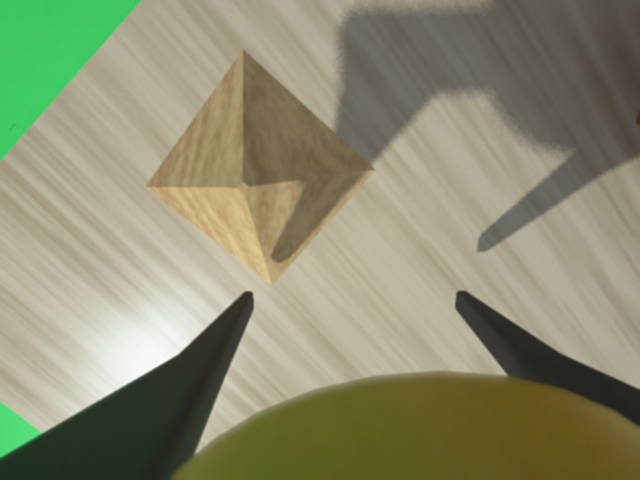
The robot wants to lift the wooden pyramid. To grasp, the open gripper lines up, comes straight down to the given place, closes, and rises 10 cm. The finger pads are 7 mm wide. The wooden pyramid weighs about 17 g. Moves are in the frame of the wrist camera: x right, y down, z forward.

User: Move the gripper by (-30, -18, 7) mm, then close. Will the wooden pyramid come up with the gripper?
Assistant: No.

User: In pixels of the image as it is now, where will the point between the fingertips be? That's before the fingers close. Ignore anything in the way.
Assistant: (268, 244)
